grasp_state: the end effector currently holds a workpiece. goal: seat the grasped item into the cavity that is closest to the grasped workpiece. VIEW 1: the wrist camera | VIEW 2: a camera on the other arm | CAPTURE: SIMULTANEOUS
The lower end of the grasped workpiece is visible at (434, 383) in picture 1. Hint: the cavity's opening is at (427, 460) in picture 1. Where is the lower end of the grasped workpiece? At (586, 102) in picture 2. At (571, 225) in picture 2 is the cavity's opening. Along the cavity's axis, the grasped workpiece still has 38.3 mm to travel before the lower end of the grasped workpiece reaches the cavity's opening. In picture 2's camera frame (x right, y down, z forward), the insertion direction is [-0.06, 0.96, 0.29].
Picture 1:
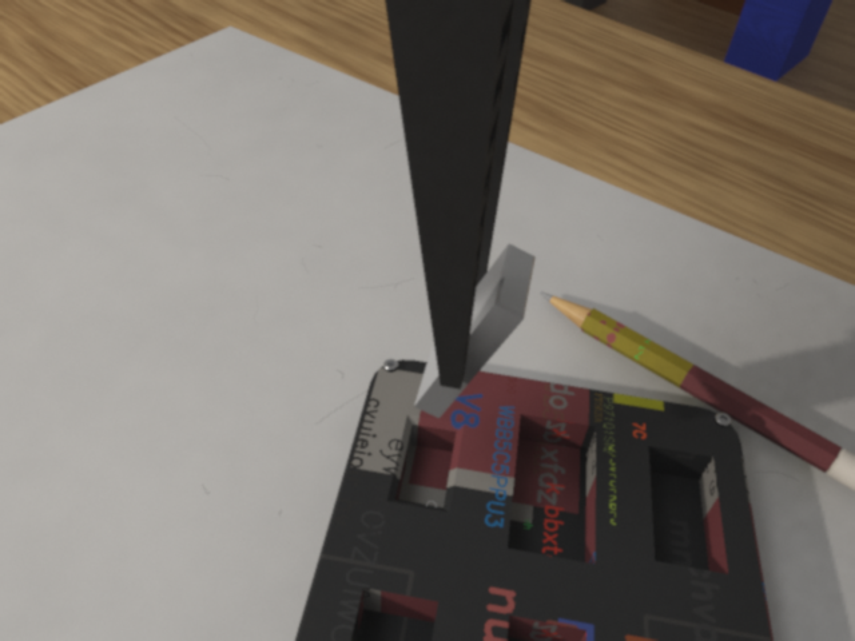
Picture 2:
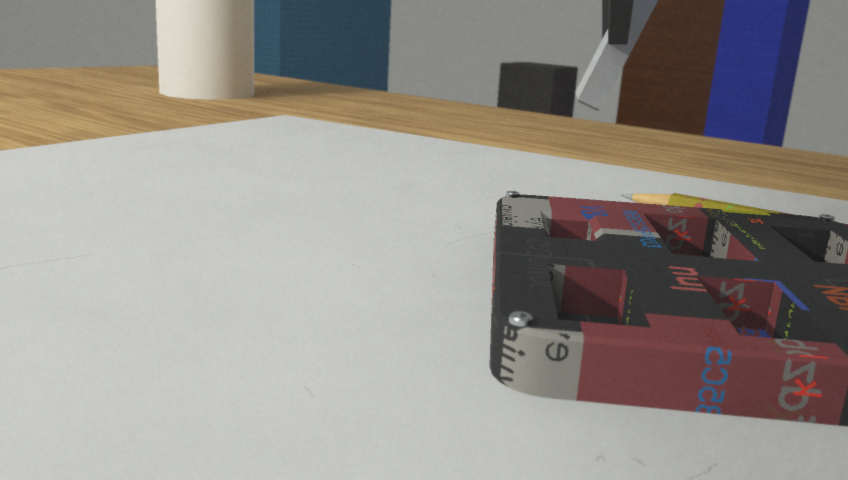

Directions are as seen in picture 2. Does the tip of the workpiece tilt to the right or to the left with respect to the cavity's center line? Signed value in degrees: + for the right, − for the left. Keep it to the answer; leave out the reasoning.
-21

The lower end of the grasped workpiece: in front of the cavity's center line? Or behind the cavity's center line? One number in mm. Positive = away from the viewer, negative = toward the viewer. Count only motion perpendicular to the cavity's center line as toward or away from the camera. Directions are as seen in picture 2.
-1.6

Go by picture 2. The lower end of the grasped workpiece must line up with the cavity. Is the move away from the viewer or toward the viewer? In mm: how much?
Away, 1.6 mm

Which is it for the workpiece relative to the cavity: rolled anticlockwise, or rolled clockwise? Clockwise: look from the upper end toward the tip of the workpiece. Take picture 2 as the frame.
Clockwise

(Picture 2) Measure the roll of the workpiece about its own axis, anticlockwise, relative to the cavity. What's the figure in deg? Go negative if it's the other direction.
-3

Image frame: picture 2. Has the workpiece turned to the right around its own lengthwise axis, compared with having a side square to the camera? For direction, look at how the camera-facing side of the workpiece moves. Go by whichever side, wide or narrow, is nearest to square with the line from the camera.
Yes
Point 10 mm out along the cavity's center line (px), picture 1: (429, 441)
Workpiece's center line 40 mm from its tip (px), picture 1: (508, 289)
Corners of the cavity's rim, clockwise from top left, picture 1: (412, 420), (456, 427), (443, 505), (395, 496)
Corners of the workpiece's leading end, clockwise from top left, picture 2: (576, 95), (593, 103), (596, 110), (578, 102)
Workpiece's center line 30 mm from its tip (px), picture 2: (636, 6)
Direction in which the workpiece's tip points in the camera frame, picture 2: [-0.41, 0.86, 0.32]
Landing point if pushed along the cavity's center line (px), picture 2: (572, 226)
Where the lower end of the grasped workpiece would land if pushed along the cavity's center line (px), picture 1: (426, 465)
